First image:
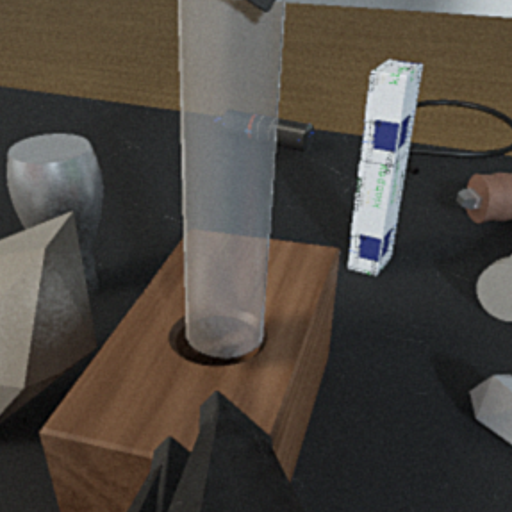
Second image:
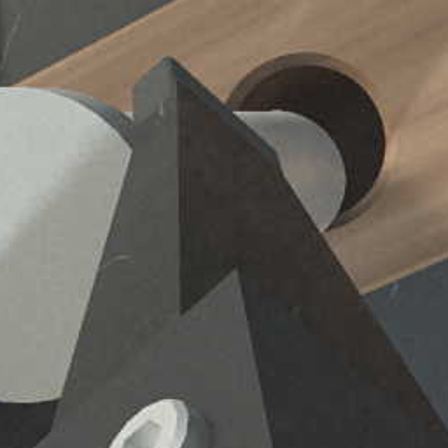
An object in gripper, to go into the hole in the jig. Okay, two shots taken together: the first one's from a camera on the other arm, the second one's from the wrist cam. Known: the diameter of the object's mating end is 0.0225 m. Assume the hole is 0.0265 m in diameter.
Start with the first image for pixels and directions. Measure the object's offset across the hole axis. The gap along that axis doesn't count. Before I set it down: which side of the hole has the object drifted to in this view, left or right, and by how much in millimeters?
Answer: Right, 2.0 millimeters

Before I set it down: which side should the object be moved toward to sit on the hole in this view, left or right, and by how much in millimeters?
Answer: Left, 2.0 millimeters

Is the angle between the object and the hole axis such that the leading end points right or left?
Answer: left

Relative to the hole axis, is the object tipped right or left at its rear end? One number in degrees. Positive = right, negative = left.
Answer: 2

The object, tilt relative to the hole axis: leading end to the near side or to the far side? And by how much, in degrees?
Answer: 0°

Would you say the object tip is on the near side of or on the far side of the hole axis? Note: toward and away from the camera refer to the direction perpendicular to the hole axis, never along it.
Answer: near side
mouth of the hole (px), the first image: (218, 335)
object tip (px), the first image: (224, 336)
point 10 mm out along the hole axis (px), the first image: (217, 308)
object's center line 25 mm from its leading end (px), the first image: (226, 262)
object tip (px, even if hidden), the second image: (277, 178)
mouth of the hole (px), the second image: (304, 142)
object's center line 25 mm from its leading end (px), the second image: (243, 187)
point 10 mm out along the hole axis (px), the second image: (291, 142)
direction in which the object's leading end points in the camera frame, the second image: [0.33, 0.03, 0.94]
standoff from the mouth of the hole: 4.6 mm
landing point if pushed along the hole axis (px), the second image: (283, 178)
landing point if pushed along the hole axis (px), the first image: (224, 348)

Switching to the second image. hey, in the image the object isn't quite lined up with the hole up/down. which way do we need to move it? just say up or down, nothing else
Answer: up

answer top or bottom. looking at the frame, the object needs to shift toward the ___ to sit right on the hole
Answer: top
